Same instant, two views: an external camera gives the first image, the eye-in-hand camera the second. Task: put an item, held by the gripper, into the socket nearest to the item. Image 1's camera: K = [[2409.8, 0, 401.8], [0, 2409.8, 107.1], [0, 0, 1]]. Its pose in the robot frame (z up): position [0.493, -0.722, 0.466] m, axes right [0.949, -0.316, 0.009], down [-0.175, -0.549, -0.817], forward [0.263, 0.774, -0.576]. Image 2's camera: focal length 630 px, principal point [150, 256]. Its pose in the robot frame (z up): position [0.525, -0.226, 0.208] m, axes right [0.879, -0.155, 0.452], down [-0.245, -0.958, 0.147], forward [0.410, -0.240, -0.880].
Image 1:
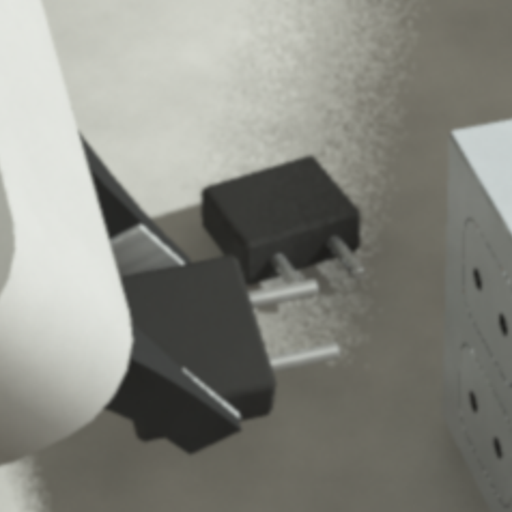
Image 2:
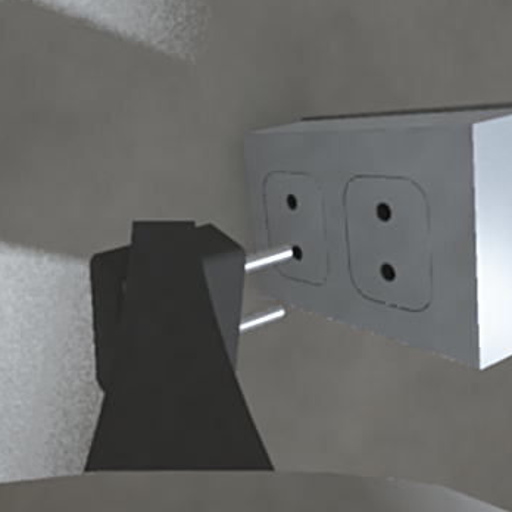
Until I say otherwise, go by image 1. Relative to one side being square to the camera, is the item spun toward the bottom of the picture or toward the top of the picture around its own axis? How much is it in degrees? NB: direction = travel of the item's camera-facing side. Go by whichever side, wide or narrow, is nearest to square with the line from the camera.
up, 30 degrees
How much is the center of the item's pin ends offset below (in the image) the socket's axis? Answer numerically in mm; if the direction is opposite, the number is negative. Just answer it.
-4.3
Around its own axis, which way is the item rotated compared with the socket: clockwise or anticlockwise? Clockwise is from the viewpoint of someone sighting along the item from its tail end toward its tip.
clockwise
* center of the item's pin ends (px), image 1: [327, 318]
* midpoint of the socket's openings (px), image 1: [490, 301]
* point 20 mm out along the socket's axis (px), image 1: [416, 317]
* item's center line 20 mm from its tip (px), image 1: [249, 334]
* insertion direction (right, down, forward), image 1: [0.95, -0.18, 0.26]
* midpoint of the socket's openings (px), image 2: [385, 242]
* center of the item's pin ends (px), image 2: [283, 281]
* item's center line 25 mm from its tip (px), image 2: [204, 307]
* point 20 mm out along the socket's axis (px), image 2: [335, 258]
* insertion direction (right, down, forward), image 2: [0.88, -0.25, 0.41]
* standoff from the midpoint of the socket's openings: 43.5 mm
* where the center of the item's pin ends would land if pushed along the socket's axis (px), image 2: [399, 243]
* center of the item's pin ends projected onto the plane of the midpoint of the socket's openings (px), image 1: [490, 284]
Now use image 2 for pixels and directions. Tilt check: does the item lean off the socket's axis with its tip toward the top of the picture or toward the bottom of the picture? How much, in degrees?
0 degrees
